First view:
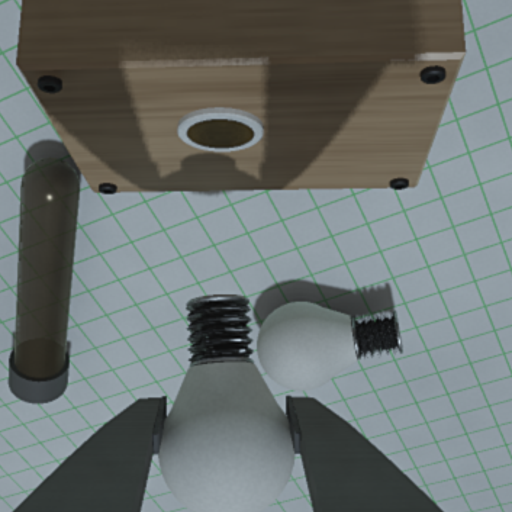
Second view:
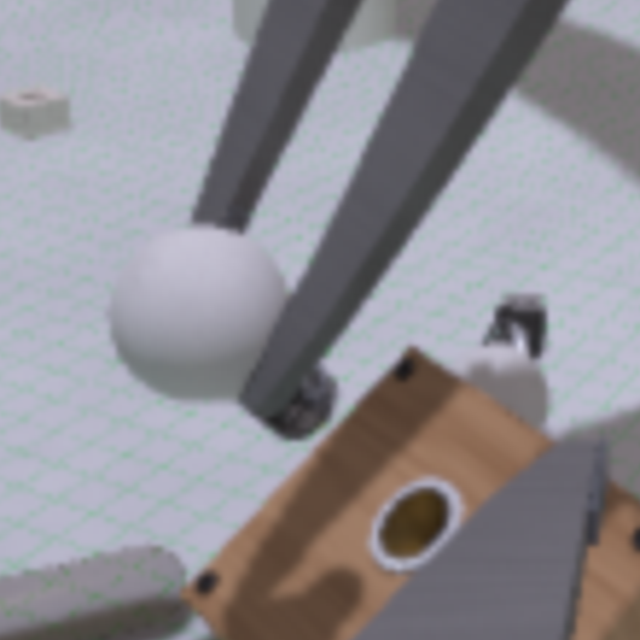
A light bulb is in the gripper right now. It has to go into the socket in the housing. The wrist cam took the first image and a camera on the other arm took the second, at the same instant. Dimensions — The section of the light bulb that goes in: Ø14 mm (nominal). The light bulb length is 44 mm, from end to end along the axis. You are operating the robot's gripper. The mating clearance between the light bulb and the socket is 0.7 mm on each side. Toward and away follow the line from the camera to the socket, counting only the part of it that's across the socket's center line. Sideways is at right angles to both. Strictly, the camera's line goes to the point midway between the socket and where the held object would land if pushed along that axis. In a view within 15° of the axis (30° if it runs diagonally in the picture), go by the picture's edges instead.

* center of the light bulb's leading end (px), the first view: [217, 300]
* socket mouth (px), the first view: [220, 134]
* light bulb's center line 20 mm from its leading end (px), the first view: [223, 396]
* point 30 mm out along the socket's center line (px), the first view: [218, 261]
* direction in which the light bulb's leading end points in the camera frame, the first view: [-0.06, -0.97, 0.25]
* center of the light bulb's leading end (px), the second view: [306, 407]
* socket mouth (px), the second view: [414, 523]
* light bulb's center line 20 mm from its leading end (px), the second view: [240, 348]
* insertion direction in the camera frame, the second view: [0.37, 0.64, 0.67]
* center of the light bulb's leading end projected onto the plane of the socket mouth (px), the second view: [417, 519]
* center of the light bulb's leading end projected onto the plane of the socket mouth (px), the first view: [220, 132]
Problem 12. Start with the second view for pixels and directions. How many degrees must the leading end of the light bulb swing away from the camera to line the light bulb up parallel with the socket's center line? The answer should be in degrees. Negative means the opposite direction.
-4.2
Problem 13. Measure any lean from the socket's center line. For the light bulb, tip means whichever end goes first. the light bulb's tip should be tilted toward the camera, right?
yes
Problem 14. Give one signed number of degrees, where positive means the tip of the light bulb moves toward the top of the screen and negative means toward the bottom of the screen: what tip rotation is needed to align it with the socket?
-2.6
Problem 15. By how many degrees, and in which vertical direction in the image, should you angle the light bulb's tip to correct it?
2.6° down
